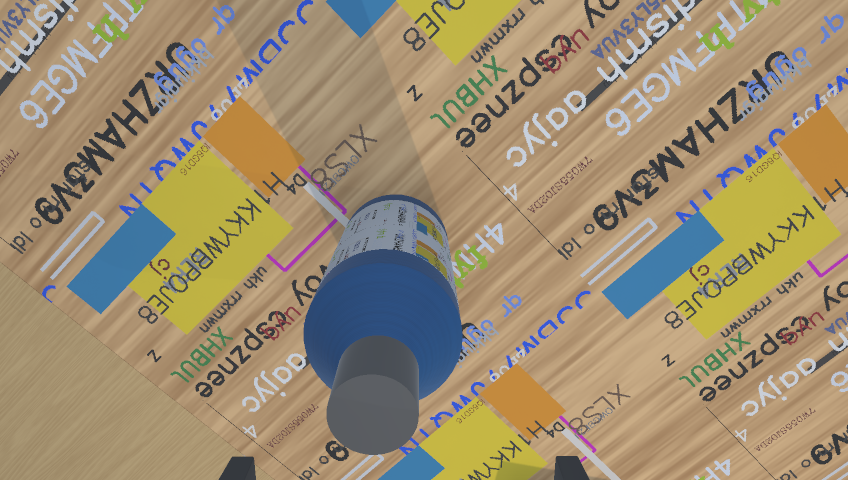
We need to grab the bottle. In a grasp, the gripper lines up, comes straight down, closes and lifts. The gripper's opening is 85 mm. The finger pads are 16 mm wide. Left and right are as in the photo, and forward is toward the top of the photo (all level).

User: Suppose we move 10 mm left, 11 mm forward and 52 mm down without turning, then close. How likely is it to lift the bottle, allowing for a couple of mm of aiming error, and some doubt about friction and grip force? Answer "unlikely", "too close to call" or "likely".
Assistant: likely

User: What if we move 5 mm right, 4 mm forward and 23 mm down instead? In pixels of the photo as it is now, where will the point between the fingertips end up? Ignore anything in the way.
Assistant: (421, 420)

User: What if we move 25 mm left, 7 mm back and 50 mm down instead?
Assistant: (342, 402)
